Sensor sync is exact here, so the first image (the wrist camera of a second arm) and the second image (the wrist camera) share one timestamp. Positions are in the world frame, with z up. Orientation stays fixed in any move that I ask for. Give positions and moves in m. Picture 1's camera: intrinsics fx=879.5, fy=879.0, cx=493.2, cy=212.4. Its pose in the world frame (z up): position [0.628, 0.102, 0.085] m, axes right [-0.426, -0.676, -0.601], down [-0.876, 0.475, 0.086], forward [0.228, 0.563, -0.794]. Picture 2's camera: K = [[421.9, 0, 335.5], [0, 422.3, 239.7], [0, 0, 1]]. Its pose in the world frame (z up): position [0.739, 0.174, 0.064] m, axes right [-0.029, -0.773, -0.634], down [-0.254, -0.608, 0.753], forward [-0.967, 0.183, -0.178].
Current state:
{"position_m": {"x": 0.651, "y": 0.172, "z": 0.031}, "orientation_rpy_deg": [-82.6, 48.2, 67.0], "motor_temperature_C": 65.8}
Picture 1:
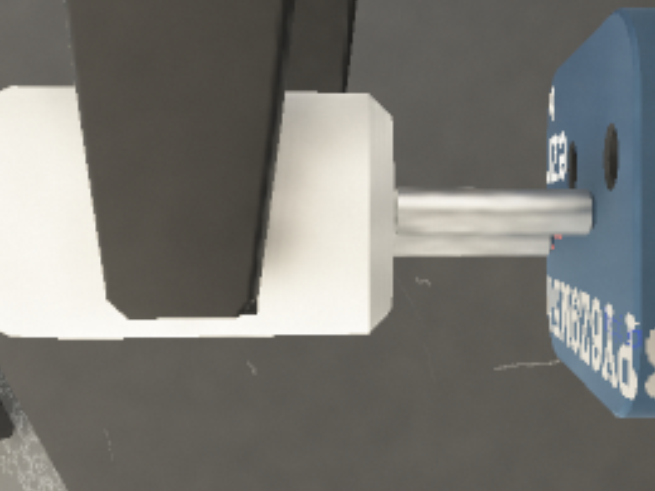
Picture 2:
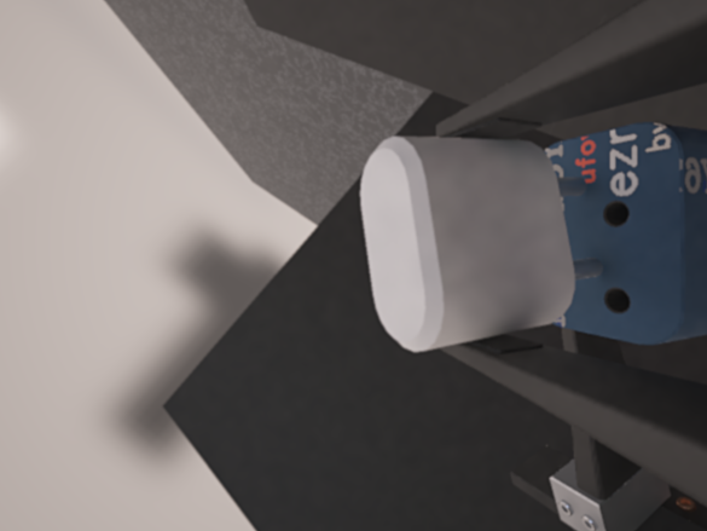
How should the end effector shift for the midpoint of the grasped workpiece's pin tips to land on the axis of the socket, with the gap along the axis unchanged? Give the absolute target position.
{"x": 0.655, "y": 0.165, "z": 0.036}
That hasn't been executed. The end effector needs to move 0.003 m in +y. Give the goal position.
{"x": 0.651, "y": 0.175, "z": 0.031}
